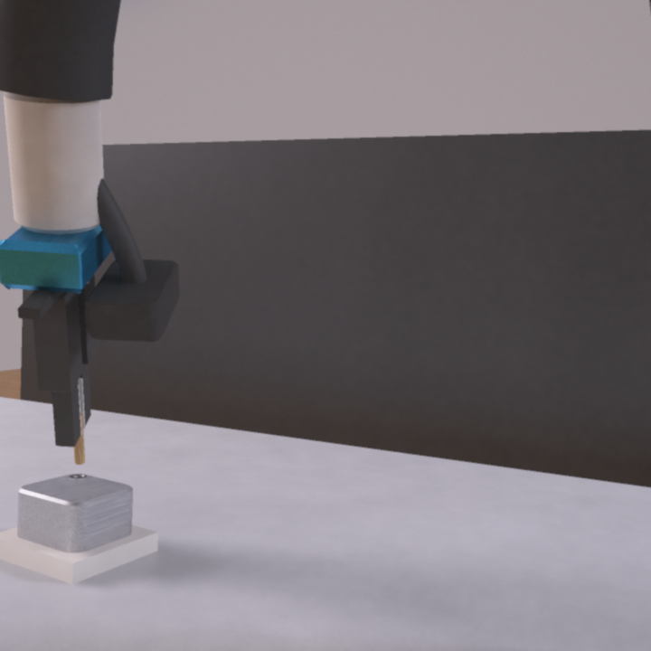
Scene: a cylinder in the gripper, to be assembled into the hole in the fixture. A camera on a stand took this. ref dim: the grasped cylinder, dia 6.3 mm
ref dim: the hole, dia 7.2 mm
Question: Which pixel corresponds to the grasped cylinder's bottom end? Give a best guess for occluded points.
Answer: [79, 462]
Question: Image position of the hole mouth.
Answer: [78, 476]
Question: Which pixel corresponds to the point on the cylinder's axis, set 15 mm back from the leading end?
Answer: [78, 441]
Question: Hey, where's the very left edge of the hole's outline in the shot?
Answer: [72, 476]
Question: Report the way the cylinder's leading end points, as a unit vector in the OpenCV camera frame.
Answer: [-0.07, 0.91, 0.40]
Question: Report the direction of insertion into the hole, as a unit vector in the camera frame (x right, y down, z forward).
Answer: [-0.05, 1.00, 0.06]
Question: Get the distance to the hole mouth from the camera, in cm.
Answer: 52.9 cm
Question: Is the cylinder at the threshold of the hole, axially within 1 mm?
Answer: no
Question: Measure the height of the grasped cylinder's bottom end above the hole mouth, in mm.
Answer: 8.8 mm
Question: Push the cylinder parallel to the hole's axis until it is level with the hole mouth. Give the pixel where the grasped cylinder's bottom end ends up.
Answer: [79, 476]
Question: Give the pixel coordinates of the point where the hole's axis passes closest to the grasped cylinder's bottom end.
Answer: [78, 462]
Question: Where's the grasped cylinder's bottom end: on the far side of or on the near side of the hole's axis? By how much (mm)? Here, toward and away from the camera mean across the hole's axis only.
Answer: Hard to tell from this view: probably between 7.0 mm to the near side and 4.0 mm to the far side. A closer look or another angle would help.
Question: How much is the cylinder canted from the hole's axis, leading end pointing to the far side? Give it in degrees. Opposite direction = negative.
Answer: 20
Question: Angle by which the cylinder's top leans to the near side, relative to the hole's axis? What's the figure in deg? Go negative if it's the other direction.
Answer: 20
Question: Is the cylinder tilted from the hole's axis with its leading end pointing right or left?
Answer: right
